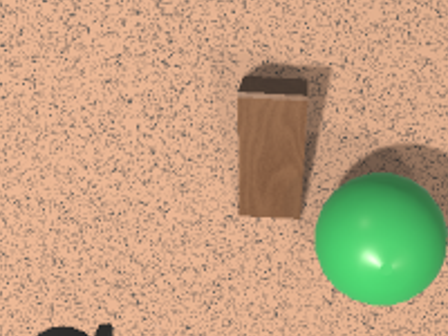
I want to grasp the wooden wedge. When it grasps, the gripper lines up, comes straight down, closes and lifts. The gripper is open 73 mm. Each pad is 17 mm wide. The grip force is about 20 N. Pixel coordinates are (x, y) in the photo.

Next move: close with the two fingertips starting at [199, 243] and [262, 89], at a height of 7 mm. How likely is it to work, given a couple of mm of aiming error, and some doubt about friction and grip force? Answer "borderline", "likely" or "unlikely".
unlikely
